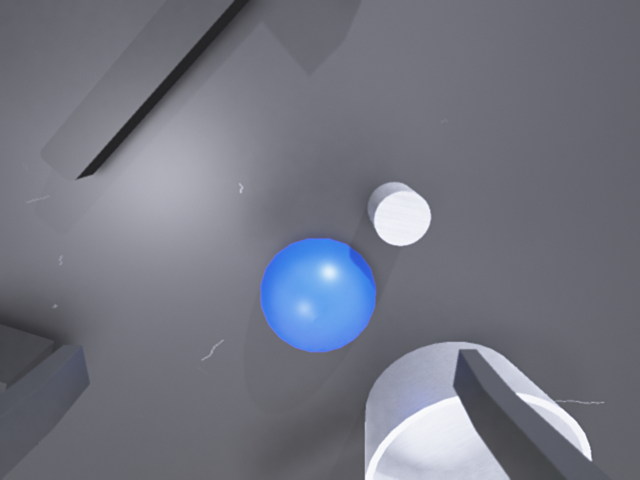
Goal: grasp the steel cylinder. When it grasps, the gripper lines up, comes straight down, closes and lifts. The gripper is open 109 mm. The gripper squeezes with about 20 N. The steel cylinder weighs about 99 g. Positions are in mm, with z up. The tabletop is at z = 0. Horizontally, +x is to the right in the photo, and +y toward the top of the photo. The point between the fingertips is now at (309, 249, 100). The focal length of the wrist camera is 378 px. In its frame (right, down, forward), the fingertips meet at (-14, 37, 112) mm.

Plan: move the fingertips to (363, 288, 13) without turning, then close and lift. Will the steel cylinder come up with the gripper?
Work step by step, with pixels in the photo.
Open fingertips: (286, 179) and (510, 184)
Their height above the table: 13 mm
Way in: clear.
The fingers overlap it by 11 mm from their tips.
They meet a corner or a slope.
That's too steep for friction to hold.
Answer: No.
